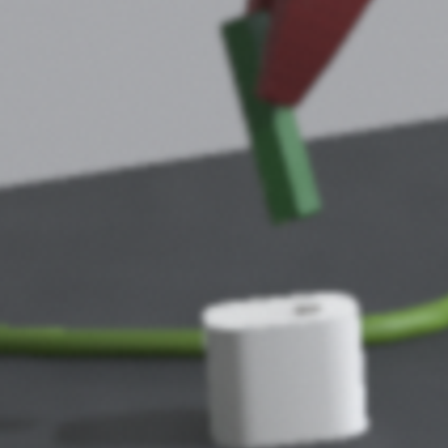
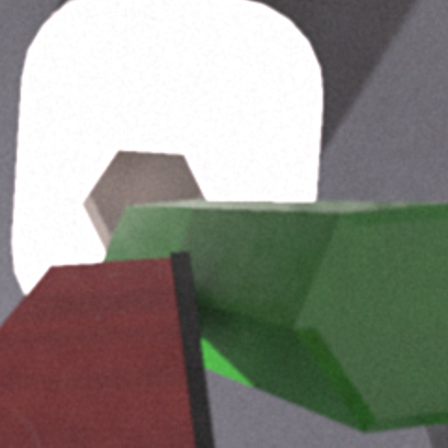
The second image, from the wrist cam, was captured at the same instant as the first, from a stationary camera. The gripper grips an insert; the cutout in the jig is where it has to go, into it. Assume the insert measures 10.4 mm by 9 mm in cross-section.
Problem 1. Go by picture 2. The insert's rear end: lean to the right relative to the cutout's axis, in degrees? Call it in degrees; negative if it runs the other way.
13

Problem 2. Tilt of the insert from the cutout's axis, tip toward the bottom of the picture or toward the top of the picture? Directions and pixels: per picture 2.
Down

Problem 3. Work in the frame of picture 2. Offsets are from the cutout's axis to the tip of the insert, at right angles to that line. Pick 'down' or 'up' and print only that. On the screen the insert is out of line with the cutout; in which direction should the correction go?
up

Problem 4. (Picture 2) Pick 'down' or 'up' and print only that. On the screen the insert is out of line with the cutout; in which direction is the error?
down

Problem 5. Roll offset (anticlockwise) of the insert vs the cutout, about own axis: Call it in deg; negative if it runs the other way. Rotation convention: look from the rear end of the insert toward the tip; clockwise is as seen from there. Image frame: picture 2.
7

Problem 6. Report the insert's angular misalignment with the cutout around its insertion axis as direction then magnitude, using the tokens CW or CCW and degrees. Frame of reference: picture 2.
CCW 7

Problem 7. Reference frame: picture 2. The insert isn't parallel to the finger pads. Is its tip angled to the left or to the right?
Left
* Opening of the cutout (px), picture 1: [297, 310]
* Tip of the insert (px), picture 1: [296, 219]
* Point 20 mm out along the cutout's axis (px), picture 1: [290, 204]
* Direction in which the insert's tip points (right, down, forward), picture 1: [0.28, 0.94, -0.17]
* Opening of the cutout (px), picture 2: [147, 208]
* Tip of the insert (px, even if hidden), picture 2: [166, 268]
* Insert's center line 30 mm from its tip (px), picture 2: [331, 300]
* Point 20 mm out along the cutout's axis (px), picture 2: [156, 263]
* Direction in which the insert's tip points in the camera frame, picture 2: [-0.19, 0.14, 0.97]
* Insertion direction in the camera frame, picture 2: [0.03, -0.03, 1.00]
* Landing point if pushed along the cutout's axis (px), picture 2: [157, 221]
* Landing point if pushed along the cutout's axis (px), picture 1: [302, 309]

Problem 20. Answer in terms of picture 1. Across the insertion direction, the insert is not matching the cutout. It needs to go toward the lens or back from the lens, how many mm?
Toward the lens, 0.9 mm.

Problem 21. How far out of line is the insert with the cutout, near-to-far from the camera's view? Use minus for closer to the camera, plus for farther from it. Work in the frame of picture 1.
+0.9 mm

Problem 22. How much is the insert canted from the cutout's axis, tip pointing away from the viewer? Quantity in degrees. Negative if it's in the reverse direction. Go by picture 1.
-11

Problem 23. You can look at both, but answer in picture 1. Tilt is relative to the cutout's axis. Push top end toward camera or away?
toward

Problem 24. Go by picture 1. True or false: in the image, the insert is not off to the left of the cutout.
True

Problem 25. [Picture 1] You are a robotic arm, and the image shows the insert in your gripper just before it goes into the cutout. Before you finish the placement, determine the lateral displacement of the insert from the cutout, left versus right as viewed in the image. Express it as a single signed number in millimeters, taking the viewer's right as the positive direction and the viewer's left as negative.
+0.9 mm
